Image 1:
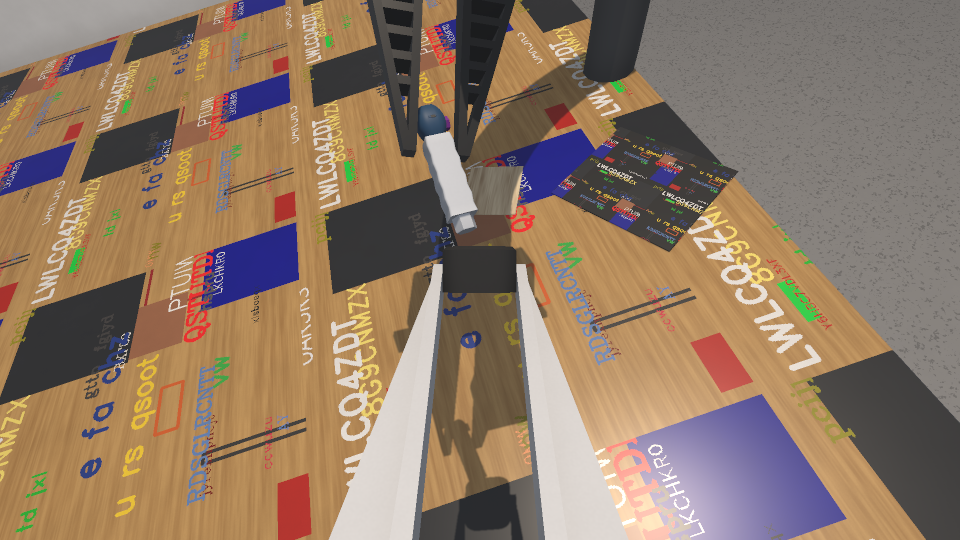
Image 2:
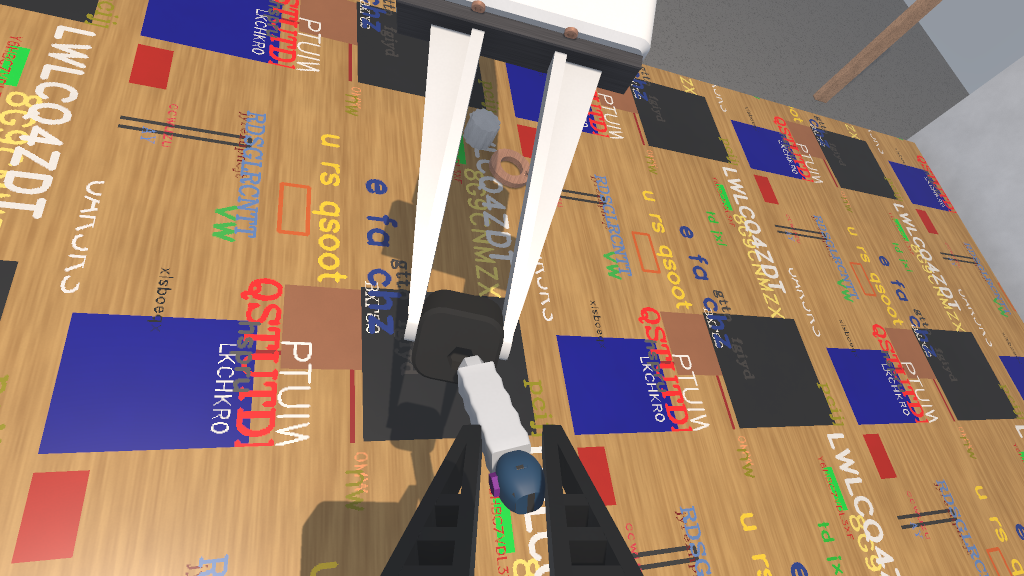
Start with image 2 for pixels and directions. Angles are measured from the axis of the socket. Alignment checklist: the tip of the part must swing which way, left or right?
right
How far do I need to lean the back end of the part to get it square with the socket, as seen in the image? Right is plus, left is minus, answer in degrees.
-17°
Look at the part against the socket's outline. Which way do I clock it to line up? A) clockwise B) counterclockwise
A
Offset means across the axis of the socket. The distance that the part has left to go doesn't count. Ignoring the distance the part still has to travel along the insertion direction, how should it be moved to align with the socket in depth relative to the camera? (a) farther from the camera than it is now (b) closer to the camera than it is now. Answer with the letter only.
a
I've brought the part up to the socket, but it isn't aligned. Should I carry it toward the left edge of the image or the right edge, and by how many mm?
The left edge, 3.1 mm
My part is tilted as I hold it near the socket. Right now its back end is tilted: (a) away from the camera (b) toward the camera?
a
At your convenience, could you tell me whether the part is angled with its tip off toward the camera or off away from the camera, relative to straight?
Toward
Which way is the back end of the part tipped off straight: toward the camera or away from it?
The back end is tipped away from the camera.
